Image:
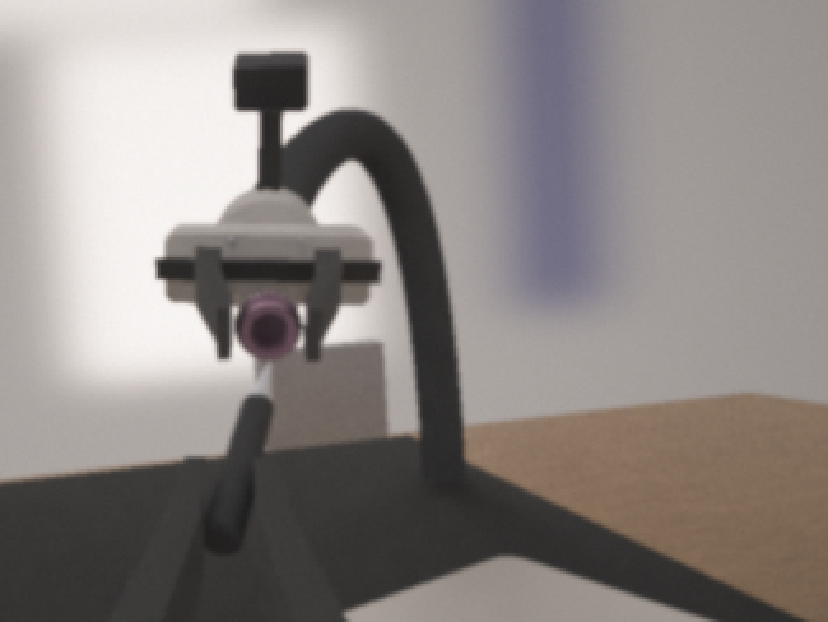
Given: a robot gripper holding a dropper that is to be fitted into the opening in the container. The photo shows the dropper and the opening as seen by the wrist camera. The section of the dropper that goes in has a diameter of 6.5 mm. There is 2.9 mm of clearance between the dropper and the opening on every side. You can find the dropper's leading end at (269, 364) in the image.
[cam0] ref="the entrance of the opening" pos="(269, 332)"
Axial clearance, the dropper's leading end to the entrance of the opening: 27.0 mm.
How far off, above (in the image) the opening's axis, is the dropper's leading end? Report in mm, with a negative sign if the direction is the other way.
-7.6

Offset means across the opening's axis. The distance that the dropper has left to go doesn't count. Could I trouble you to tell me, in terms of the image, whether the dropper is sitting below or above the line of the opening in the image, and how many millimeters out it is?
Below, 7.6 mm

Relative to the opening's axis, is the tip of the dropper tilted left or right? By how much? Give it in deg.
right, 7 degrees

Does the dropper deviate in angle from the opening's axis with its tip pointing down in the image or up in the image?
up

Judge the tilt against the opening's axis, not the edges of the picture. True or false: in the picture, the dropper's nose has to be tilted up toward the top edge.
False
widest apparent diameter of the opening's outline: 39 px
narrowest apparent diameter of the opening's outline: 39 px
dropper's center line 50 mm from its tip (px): (241, 465)
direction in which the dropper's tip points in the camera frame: [0.16, -0.44, 0.89]
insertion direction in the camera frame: [0.03, -0.09, 1.00]
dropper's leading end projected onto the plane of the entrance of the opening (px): (268, 356)
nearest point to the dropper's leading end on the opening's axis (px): (269, 337)
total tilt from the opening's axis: 22 degrees
